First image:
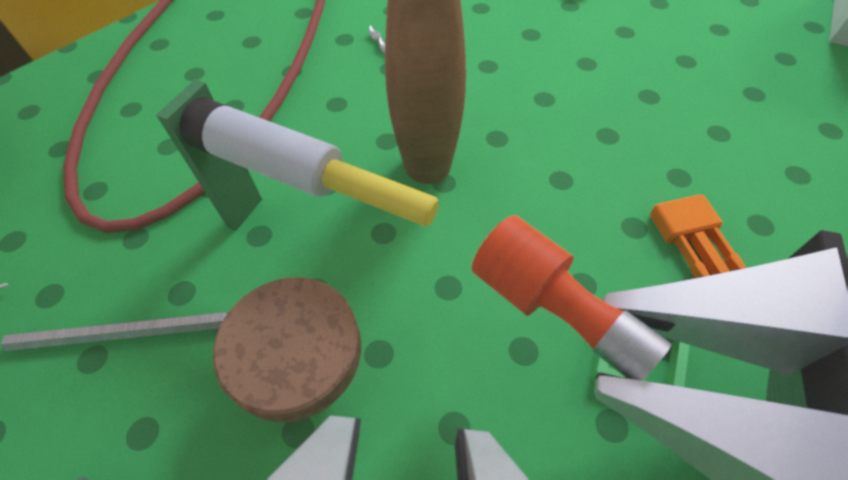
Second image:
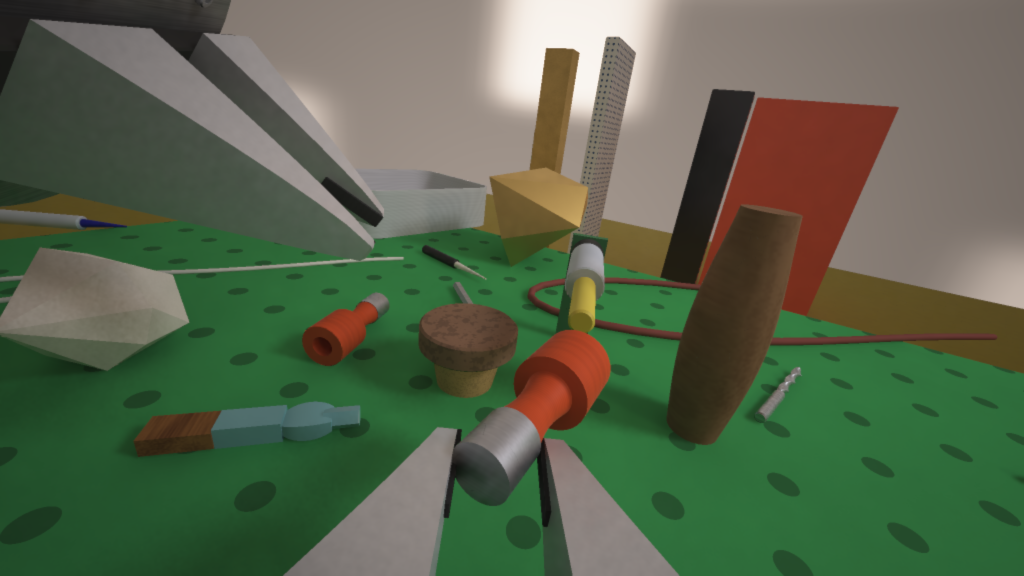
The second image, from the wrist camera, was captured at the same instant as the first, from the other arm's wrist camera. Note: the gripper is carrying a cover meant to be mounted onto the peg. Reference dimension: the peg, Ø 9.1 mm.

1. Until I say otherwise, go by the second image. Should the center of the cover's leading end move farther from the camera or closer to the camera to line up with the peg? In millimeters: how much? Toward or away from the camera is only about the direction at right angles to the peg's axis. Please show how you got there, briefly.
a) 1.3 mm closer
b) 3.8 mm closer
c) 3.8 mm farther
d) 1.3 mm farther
The second image: leading end at [576, 362], peg at [581, 322]
The first image: leading end at [494, 244], peg at [433, 213]
Let g be the gap along the axis, d the offset away from the second image's camera, and s the offset to the right in the second image
s ≈ -0.4 mm
In the second image it looks 11.8 mm out along the axis: 0.43 g + 0.9 d = 11.8
In the first image it looks 19.8 mm out along the axis: 0.97 g + 0.23 d + 0.12 s = 19.8
Solving: g = 19.6 mm, d = 3.8 mm
Answer: b
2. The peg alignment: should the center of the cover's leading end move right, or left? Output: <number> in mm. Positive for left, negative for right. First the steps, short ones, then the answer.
Leading end at [576, 362], peg at [581, 322]
Gap along the axis ≈ 19.6 mm
Pushed straight on, it lands at [579, 332]
Its miss has a component of 1.2 px left
Scale that way ≈ 2.99 px/mm
Offset = 1.2 / 2.99 = 0.4 mm
Answer: -0.4
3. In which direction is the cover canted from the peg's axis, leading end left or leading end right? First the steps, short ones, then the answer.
Leading end at [576, 362]
50 mm back along its center line: [481, 470]
If it were straight, that would be at [562, 506]
The difference has a component of 84.9 px left
At about 5.41 px/mm, that's 84.9 / 5.41 = 15.7 mm
Its back end leans asin(15.7 / 50) = 18° that way, so its leading end points right
Answer: right
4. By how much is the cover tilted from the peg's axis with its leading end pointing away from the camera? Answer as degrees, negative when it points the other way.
3
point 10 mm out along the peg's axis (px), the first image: [464, 225]
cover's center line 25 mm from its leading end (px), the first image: [566, 298]
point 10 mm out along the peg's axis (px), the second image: [580, 336]
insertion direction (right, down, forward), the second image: [0.20, -0.35, 0.92]
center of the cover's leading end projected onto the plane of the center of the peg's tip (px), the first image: [433, 220]
